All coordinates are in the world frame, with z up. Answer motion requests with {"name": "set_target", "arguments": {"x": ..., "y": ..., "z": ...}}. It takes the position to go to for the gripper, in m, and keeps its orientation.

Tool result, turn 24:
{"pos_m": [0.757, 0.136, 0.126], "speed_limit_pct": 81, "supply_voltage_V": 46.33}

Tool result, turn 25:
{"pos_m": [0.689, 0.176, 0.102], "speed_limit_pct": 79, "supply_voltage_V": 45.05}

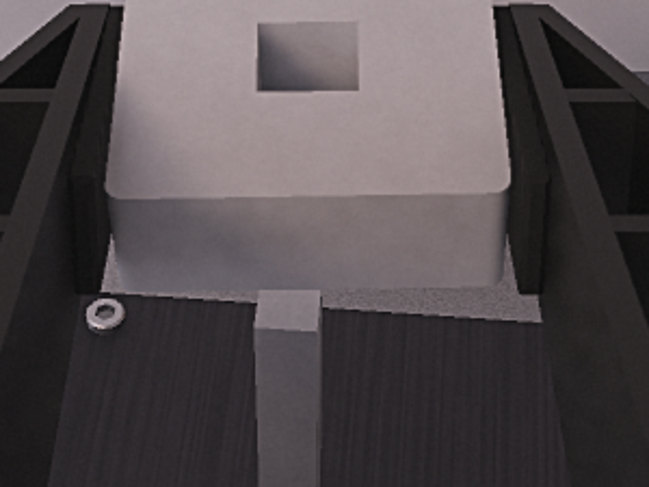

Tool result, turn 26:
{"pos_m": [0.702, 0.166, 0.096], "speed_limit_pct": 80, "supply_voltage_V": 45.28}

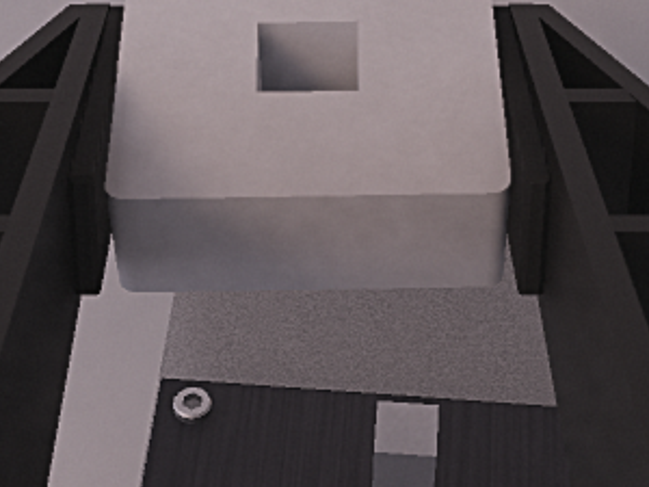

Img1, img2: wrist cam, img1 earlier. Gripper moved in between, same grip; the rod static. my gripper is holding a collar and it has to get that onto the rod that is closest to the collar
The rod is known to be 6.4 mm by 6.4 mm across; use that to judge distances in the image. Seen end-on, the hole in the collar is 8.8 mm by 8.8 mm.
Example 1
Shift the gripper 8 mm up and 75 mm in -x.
{"name": "set_target", "arguments": {"x": 0.627, "y": 0.166, "z": 0.104}}
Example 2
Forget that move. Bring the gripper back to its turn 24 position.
{"name": "set_target", "arguments": {"x": 0.757, "y": 0.136, "z": 0.126}}
